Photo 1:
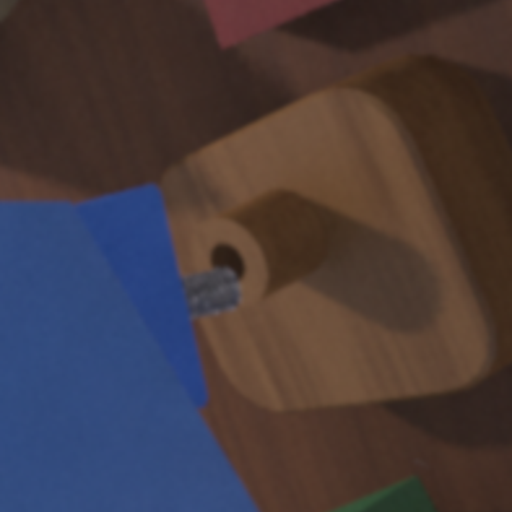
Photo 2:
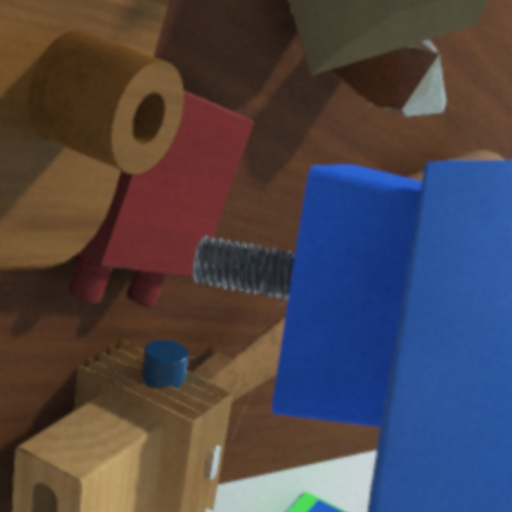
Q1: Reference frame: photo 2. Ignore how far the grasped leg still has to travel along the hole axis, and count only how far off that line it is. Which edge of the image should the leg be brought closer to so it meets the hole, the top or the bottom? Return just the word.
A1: top
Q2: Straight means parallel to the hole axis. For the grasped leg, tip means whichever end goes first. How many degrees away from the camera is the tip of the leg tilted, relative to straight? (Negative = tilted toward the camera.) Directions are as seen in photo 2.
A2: -12°
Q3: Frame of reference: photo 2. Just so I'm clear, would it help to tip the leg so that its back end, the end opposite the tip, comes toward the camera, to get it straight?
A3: Yes
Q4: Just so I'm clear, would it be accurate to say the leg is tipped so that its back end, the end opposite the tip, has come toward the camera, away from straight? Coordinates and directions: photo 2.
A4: No
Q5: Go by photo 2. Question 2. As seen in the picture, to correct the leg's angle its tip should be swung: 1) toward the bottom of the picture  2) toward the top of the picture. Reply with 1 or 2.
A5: 2
